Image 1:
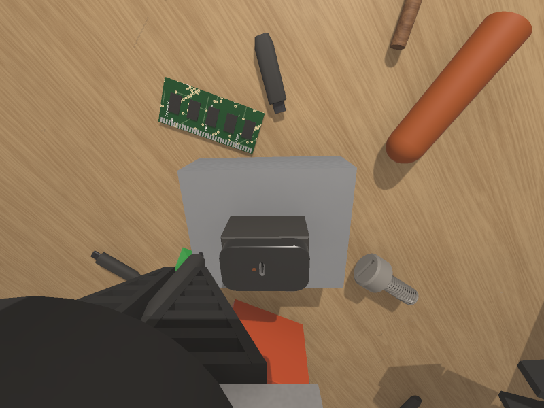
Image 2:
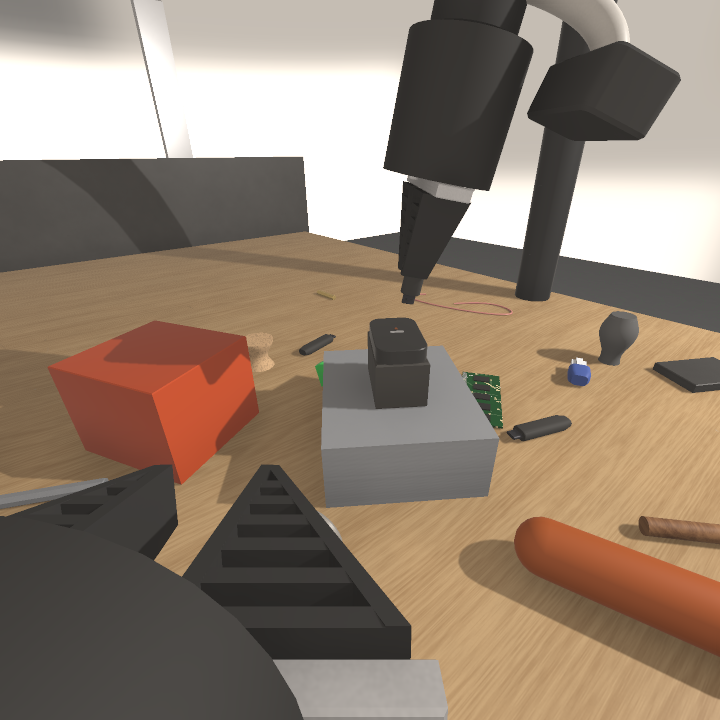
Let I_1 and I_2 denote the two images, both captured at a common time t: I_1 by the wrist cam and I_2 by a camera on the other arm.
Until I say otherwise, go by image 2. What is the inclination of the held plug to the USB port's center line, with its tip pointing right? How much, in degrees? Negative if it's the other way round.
-11
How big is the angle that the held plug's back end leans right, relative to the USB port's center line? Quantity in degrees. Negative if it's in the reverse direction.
11
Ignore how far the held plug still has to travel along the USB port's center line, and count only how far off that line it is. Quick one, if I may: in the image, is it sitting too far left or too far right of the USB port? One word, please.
right
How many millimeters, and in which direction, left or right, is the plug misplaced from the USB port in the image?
5.8 mm, right
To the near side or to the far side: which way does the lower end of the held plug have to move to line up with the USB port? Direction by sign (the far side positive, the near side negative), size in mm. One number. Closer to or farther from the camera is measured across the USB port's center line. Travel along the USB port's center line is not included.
-30.8
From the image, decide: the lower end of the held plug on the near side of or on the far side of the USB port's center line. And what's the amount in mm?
Far side, 30.8 mm
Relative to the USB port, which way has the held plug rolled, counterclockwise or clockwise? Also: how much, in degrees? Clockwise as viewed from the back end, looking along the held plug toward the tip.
Clockwise, 1°
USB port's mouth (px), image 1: (261, 269)
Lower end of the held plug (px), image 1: (201, 259)
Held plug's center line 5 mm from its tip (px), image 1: (198, 264)
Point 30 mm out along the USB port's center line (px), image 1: (256, 315)
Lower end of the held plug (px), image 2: (407, 303)
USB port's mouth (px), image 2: (397, 331)
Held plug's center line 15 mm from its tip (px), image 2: (412, 281)
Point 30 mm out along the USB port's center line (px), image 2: (398, 283)
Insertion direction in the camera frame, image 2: [0.02, 0.88, 0.47]
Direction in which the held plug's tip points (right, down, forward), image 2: [-0.18, 0.86, 0.48]
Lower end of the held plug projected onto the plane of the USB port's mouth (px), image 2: (406, 313)
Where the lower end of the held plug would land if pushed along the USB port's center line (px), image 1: (205, 251)
